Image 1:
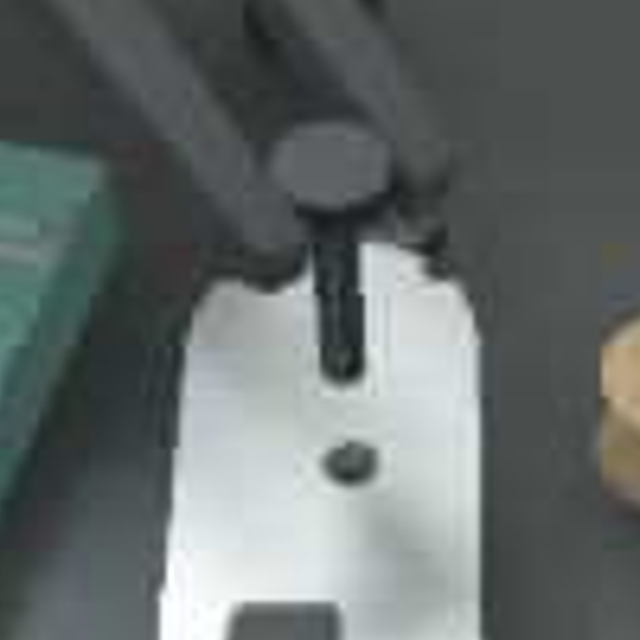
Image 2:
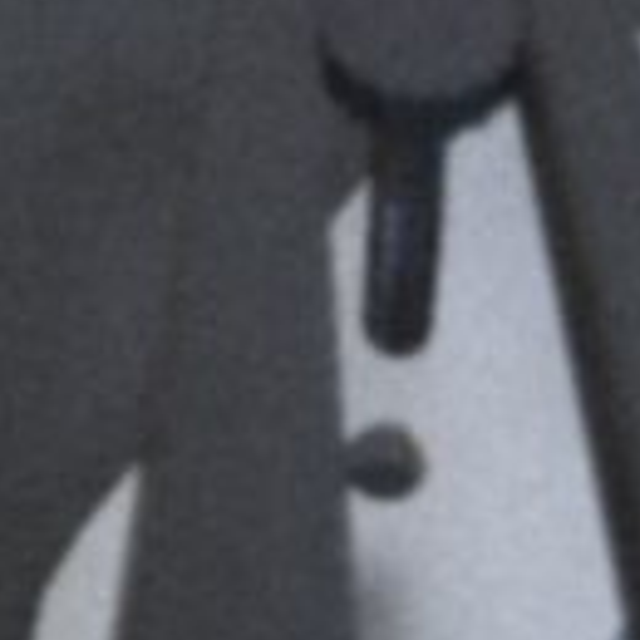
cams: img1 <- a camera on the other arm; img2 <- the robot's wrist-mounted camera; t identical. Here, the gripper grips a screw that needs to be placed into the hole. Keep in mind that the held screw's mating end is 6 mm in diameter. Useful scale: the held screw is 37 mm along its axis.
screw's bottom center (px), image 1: [343, 369]
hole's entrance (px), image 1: [350, 462]
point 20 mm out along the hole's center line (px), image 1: [345, 371]
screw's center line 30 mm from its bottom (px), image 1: [333, 205]
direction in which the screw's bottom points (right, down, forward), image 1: [0.01, 0.69, 0.72]
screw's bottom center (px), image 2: [397, 327]
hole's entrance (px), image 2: [384, 460]
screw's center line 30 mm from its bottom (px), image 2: [415, 81]
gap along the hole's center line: 19 mm
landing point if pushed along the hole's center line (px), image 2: [382, 468]
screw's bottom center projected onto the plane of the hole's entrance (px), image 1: [348, 457]
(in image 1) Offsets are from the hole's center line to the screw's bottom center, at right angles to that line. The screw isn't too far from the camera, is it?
Yes, it is.
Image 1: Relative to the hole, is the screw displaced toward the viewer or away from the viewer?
Away from the viewer
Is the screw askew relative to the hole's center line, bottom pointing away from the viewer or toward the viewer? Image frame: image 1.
toward
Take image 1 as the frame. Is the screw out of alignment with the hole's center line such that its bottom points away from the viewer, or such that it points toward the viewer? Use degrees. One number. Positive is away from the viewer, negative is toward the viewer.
-3
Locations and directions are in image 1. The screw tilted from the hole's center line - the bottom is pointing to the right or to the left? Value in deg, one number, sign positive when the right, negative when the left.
0
